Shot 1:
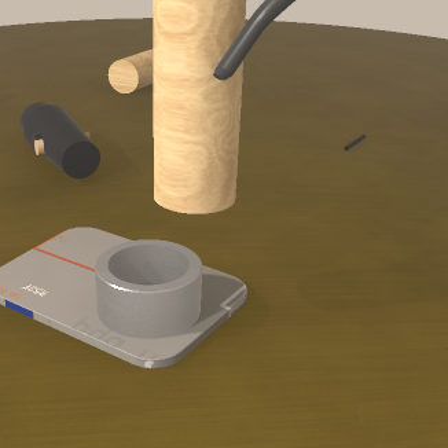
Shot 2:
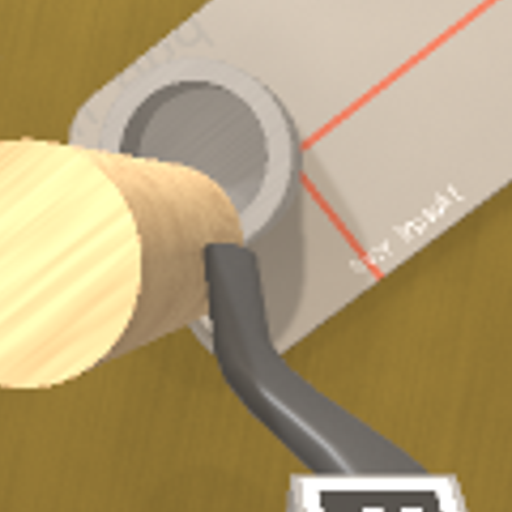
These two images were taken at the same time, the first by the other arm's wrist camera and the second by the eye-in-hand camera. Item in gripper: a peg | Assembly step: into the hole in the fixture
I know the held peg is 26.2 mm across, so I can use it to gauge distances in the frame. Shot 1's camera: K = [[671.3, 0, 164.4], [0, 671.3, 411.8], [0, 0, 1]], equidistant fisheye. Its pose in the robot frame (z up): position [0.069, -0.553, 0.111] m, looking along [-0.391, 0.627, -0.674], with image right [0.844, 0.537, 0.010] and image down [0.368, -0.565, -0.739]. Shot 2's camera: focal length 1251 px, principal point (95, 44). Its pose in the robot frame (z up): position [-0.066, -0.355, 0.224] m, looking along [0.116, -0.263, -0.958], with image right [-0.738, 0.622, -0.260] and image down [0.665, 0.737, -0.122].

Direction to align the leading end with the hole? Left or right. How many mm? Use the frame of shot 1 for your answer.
15 mm left

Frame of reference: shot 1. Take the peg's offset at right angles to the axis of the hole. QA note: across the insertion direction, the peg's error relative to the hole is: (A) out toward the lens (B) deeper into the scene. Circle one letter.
B

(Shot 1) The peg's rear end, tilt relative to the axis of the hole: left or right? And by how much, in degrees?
0 degrees

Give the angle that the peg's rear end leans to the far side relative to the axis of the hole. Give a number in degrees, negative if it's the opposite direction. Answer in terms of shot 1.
0
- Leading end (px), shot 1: (194, 196)
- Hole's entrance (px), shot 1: (148, 263)
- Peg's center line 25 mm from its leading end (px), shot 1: (196, 123)
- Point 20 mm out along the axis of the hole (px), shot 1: (148, 209)
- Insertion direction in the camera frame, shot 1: [-0.01, 0.74, 0.67]
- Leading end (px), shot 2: (163, 244)
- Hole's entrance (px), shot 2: (192, 155)
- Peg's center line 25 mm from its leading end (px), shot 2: (127, 248)
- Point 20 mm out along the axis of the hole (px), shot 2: (170, 151)
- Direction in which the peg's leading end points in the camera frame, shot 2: [0.26, 0.13, 0.96]
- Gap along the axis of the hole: 23 mm
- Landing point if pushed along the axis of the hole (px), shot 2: (190, 240)
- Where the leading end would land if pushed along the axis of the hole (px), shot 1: (192, 258)
